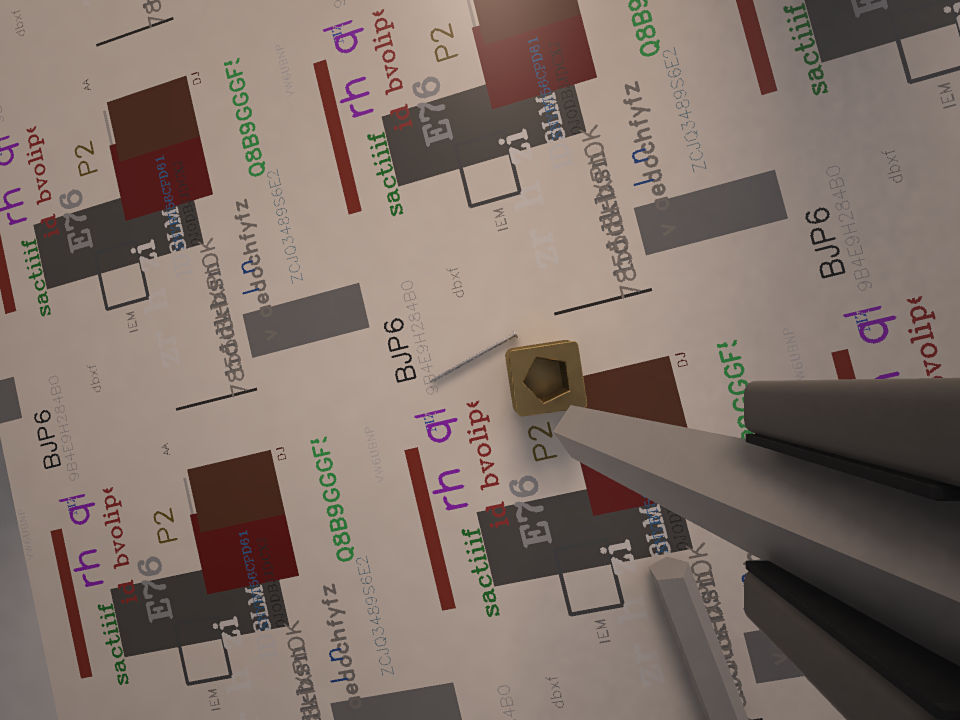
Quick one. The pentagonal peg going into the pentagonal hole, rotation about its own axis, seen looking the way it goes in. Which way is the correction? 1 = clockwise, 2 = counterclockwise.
2

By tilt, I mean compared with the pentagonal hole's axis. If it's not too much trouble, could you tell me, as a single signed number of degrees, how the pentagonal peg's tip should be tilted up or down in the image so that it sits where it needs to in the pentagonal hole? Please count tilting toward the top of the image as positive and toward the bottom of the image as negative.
+2.0°

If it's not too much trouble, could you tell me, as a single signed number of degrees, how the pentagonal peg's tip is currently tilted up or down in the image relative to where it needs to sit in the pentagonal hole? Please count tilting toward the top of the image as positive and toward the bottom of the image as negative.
-2.0°

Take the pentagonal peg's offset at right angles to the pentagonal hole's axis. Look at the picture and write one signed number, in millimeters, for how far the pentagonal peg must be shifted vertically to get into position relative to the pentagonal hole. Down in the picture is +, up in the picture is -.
-16.9 mm

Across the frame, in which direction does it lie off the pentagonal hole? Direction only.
right

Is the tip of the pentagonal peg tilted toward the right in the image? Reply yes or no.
no
